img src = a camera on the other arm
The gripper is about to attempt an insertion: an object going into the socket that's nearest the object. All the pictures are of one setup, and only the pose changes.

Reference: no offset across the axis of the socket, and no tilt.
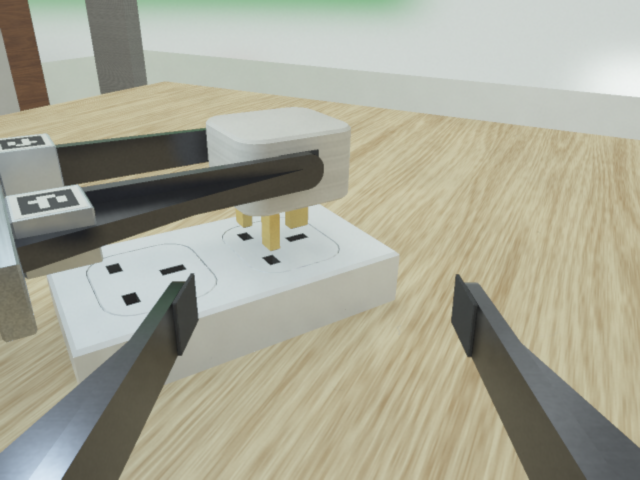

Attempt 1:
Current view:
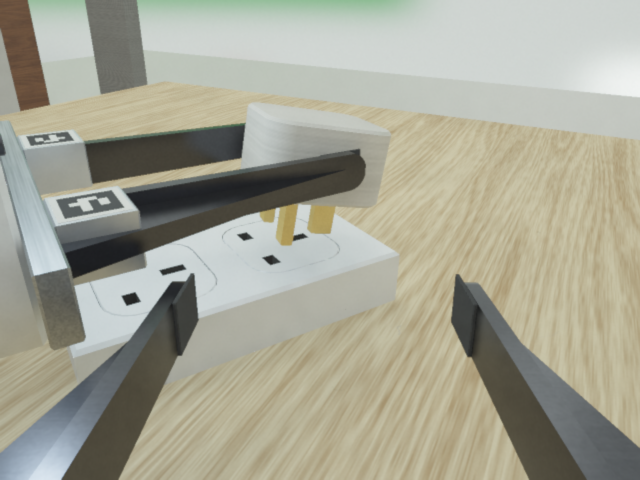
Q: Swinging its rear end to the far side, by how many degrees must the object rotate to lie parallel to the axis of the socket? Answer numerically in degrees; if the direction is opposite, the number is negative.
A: -6.0
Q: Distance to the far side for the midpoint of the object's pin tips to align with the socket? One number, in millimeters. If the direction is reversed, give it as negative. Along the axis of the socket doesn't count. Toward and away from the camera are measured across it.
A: 9.4
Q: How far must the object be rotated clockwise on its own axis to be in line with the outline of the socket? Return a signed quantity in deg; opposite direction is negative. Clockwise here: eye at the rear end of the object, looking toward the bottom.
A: -12.6
